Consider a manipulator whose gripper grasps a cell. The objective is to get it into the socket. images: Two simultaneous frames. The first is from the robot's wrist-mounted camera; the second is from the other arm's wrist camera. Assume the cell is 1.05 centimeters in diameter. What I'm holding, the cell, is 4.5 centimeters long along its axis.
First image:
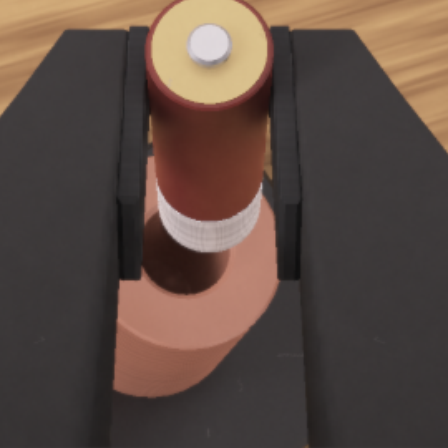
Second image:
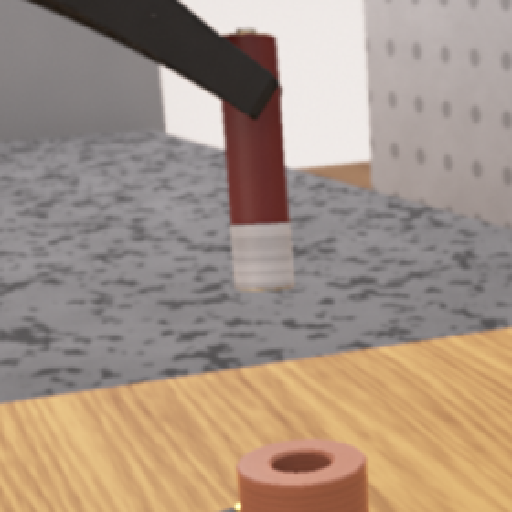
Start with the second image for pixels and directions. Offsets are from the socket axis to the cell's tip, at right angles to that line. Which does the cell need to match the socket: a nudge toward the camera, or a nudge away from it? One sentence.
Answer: It needs a nudge toward the camera.
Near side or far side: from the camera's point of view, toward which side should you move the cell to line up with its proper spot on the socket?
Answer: Near side
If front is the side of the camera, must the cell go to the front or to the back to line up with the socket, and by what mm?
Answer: To the front, 3.3 mm.
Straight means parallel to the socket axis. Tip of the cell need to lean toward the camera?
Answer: No
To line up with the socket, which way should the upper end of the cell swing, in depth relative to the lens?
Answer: Toward the lens
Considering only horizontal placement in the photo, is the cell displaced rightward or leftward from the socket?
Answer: It's displaced leftward.
